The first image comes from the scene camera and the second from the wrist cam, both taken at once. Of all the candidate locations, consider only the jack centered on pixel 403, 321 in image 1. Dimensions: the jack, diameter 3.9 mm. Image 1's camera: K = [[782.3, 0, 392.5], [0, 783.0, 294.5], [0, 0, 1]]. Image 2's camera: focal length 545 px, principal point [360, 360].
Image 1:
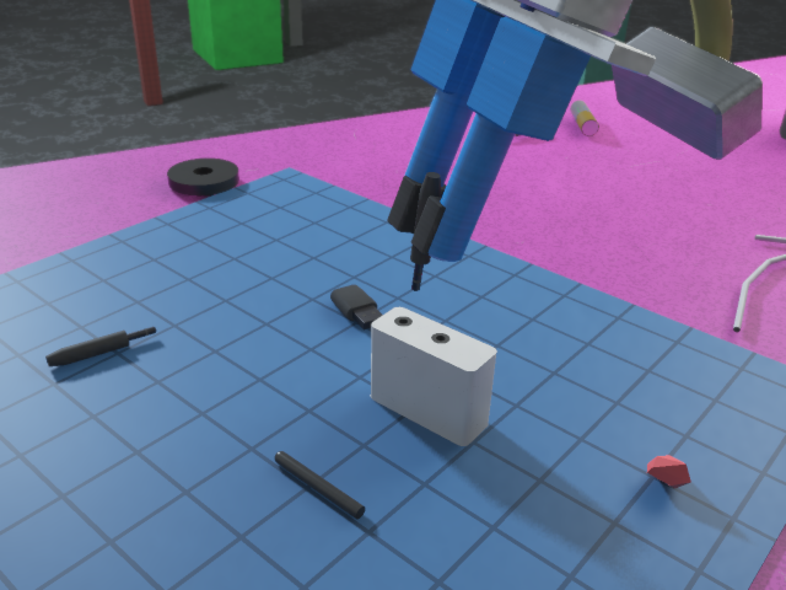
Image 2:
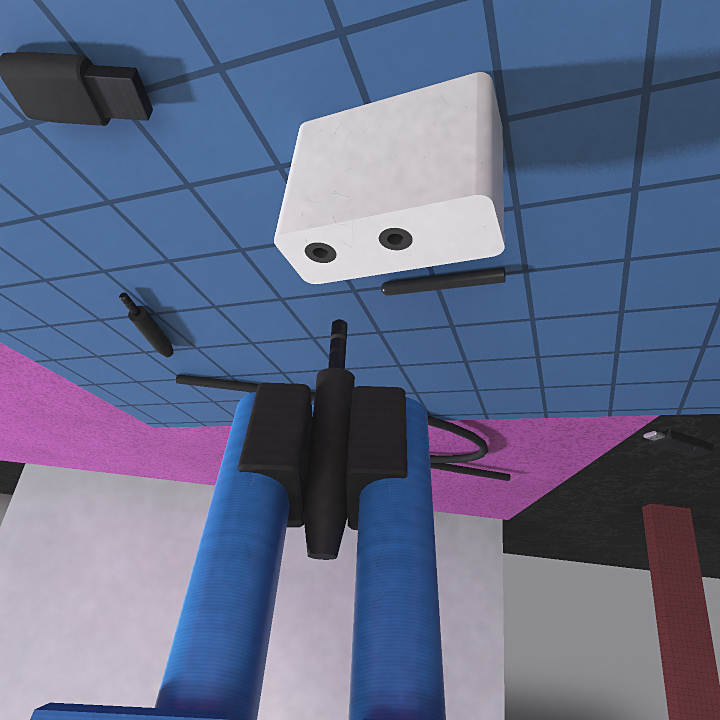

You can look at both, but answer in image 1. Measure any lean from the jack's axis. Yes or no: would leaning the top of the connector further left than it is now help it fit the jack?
yes

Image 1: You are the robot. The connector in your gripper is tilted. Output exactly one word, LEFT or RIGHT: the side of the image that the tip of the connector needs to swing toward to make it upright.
RIGHT

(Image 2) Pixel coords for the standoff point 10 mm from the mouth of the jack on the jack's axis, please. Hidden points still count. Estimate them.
[314, 287]

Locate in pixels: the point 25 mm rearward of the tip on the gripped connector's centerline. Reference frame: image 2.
[332, 425]

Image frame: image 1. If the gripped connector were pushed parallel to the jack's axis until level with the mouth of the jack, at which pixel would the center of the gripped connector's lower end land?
[413, 329]

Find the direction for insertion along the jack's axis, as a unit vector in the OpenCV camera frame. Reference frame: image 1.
[-0.03, 0.85, 0.52]

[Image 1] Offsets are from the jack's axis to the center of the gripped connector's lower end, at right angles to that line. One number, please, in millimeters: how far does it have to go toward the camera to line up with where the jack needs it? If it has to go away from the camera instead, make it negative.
-5.7 mm

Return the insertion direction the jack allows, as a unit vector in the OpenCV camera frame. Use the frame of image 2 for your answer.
[0.11, -0.88, 0.45]

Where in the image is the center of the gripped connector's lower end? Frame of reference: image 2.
[339, 322]

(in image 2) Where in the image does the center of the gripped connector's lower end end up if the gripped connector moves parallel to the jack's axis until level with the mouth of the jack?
[349, 253]

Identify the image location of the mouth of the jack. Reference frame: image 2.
[320, 252]

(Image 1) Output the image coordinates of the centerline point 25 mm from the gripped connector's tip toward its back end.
[424, 235]

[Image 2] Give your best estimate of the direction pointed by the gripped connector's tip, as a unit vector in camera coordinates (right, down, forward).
[0.04, -0.86, 0.51]

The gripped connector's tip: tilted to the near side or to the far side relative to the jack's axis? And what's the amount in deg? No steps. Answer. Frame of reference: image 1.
1° to the far side

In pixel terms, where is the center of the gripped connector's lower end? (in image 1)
[415, 289]

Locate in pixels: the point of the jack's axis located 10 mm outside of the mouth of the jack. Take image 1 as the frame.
[404, 301]

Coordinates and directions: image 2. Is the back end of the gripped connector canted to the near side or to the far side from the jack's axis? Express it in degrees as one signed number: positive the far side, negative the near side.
-4
